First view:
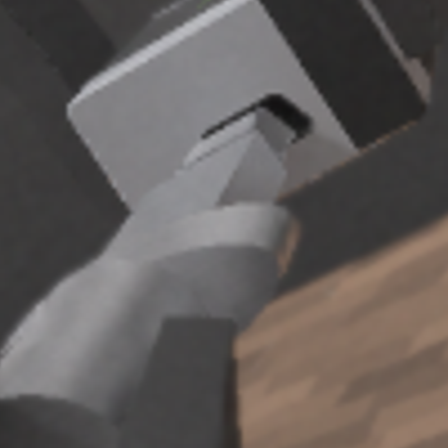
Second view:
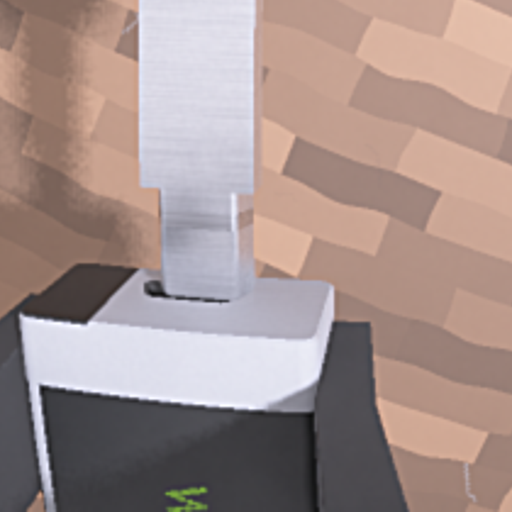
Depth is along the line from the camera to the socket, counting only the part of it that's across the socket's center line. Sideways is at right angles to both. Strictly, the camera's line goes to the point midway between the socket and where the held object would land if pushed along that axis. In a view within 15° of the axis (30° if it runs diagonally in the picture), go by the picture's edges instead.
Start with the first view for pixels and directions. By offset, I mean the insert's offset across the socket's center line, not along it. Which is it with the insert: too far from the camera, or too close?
Too far from the camera, 2 mm.
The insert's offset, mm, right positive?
-1 mm
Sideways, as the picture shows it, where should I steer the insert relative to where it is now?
Further right
